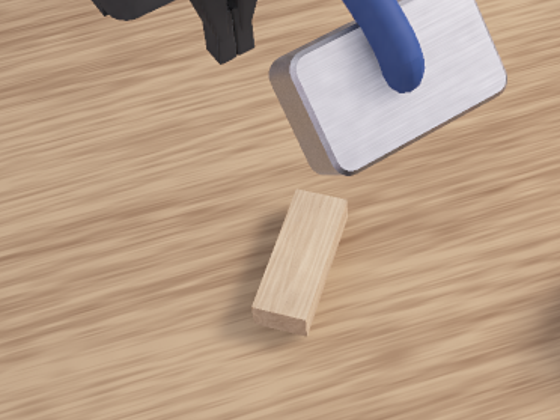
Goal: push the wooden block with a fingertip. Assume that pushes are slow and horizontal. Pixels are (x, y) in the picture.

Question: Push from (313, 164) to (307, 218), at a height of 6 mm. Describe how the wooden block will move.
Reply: It slides along with almost no turn.
